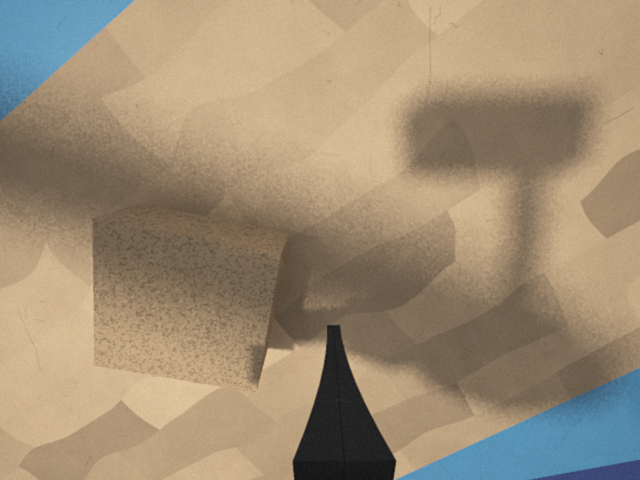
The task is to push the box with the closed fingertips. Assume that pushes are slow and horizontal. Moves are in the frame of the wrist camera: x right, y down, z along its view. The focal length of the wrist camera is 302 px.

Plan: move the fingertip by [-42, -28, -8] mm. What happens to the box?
It slides, and turns counterclockwise by about 20° (seen from above).

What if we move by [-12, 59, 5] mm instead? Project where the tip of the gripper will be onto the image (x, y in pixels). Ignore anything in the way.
[305, 455]

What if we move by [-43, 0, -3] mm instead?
[233, 332]

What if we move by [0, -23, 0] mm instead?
[333, 279]

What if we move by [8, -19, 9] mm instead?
[349, 283]
